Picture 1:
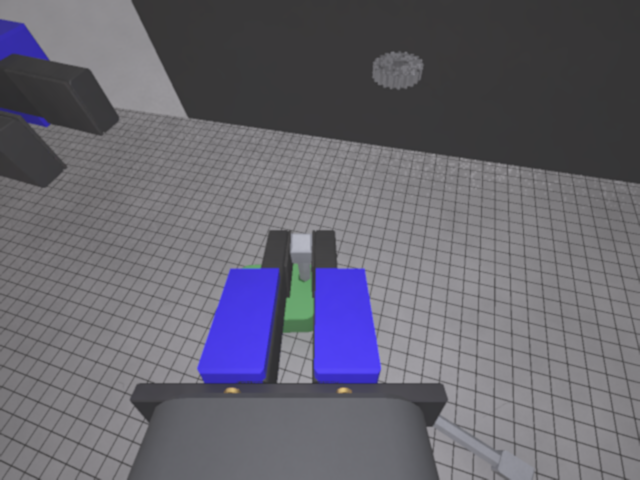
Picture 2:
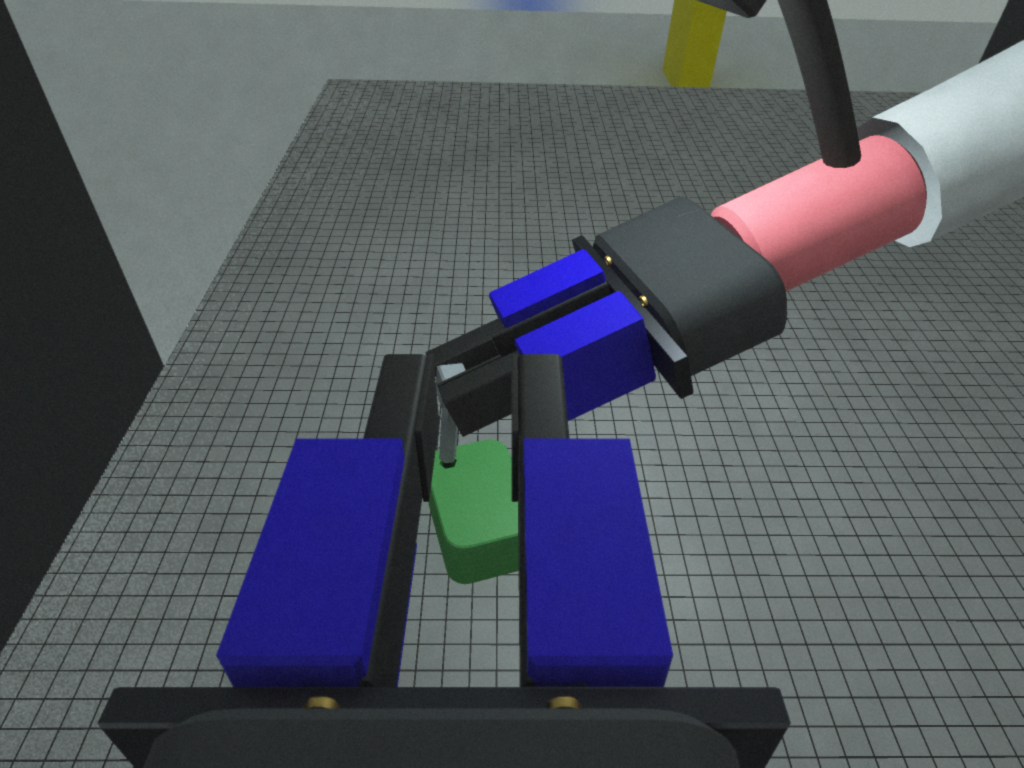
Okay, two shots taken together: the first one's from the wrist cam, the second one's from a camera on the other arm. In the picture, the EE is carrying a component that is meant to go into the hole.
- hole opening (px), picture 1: (303, 276)
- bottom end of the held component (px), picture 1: (305, 276)
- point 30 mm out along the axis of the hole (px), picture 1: (298, 254)
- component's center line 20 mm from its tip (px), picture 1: (304, 264)
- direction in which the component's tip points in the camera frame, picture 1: [0.00, 0.45, 0.89]
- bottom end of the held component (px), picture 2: (447, 458)
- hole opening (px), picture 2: (448, 462)
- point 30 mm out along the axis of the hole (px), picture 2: (445, 416)
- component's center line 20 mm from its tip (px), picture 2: (449, 425)
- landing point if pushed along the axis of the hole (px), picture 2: (447, 460)
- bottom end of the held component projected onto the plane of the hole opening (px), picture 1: (305, 276)
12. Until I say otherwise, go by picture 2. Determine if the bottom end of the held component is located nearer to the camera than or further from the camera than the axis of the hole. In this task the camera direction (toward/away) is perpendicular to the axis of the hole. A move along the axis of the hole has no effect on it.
further
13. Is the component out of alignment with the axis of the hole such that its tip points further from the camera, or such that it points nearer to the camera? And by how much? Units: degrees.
5° nearer
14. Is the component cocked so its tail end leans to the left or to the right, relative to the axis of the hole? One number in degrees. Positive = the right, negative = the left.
5
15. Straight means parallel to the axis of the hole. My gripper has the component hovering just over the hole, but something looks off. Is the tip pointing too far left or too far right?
Too far left.
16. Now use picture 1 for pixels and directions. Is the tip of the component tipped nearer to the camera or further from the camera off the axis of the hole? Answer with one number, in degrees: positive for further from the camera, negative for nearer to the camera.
7
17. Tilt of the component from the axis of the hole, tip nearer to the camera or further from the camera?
further
